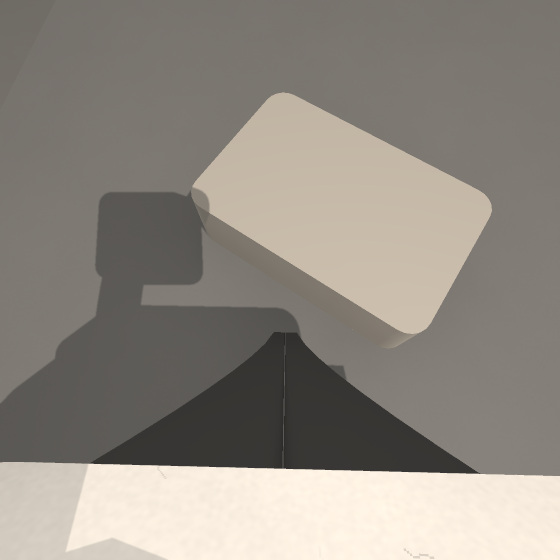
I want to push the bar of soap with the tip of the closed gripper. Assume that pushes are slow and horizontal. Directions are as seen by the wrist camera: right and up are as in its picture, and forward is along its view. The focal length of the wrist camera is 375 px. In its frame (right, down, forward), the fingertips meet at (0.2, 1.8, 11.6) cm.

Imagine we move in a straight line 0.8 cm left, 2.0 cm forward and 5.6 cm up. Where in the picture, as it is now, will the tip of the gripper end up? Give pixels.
(261, 172)

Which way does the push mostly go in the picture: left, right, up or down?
up

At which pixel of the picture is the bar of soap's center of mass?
(334, 217)

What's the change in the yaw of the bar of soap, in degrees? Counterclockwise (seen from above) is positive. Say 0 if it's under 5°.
-29

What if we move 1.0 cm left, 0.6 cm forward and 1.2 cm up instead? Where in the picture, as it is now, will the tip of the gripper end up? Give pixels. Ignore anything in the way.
(254, 297)

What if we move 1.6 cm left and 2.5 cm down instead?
(234, 416)

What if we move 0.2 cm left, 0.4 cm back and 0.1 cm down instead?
(278, 341)

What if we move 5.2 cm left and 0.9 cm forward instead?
(129, 333)
